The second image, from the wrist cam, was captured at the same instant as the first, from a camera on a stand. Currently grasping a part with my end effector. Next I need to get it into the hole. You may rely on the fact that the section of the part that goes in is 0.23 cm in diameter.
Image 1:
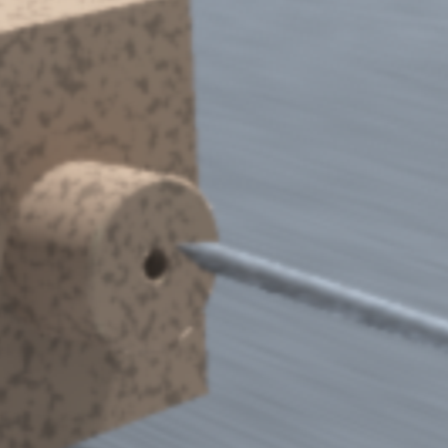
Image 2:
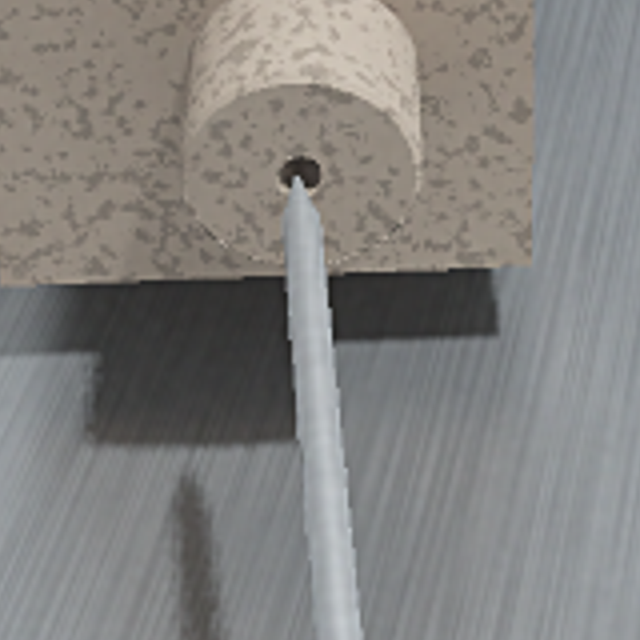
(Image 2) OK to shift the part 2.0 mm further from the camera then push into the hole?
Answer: Not yet. Tilt the part's rear end 5° to the left and 8° nearer to the camera, pivoting on its leading end. Then make that move, and slide it straight in.
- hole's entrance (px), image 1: [157, 265]
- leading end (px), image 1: [177, 246]
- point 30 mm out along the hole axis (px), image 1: [419, 317]
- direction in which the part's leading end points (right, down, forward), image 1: [-0.84, -0.14, 0.53]
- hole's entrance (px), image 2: [300, 176]
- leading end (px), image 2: [296, 178]
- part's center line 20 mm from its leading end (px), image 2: [321, 444]
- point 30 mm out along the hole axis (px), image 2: [291, 540]
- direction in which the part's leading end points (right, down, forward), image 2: [-0.11, -0.66, 0.74]
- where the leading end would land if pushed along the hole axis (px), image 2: [297, 151]
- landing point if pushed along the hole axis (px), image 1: [155, 242]
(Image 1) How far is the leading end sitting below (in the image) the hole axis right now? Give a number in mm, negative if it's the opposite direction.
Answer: -1.9
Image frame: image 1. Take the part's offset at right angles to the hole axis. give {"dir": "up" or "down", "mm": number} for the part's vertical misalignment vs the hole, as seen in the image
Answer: {"dir": "up", "mm": 1.9}
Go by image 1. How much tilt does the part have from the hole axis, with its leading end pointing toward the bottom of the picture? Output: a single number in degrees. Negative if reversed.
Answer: -6
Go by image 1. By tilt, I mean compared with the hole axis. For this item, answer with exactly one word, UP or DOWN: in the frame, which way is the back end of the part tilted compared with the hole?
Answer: DOWN
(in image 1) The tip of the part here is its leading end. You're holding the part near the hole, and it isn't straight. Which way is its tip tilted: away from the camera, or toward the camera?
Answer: toward
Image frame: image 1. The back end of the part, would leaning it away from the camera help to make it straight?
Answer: No
